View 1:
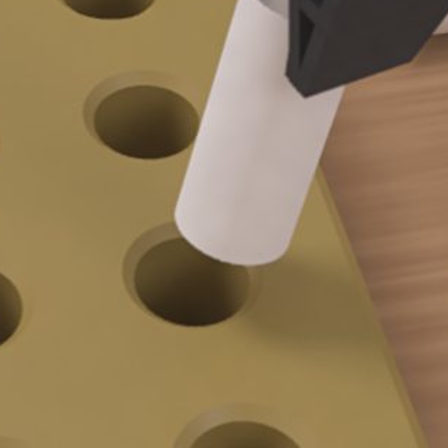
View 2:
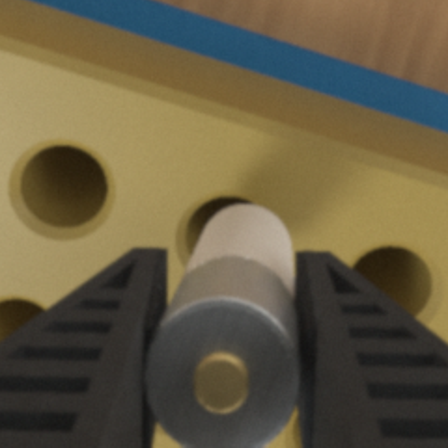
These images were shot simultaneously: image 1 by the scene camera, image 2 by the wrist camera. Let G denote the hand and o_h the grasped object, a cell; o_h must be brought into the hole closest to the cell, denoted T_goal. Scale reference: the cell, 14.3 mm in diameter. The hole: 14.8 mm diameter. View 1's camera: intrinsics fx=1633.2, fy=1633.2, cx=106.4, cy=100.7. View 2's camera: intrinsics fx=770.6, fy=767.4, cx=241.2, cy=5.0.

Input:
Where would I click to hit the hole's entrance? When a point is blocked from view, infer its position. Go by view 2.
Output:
[228, 241]
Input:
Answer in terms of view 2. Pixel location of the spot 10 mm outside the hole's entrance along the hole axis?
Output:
[227, 270]
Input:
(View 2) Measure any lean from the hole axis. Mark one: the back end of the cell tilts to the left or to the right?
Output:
left
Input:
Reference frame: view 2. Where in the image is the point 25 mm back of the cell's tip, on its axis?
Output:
[236, 297]
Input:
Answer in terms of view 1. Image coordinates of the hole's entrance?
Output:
[192, 272]
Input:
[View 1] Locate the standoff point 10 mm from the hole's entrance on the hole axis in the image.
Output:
[198, 219]
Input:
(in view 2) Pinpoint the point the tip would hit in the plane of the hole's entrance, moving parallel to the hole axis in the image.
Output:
[245, 223]
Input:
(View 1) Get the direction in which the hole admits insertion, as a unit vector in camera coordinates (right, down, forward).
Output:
[-0.03, 0.72, 0.69]
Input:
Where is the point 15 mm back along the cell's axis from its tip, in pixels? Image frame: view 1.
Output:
[263, 129]
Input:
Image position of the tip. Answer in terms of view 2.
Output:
[245, 250]
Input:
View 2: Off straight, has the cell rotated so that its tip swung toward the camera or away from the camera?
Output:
Away from the camera
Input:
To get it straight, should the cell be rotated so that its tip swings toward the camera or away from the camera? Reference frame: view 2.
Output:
Toward the camera
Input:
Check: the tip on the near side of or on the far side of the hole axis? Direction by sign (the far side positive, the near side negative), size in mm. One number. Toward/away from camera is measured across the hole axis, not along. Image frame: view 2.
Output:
-3.1
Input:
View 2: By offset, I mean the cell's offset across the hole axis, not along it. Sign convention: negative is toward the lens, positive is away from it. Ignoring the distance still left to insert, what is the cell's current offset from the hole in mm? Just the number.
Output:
-3.1
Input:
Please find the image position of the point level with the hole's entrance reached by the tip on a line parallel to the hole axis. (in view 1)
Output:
[225, 279]
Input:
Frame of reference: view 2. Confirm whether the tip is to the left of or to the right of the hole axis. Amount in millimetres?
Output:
2.8 mm right
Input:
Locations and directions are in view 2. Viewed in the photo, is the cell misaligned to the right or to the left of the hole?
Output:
Right
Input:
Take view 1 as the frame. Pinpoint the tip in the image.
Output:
[231, 228]
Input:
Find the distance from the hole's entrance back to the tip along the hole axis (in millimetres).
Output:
9.6
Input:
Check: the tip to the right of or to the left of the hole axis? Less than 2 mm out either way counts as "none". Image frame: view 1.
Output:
right
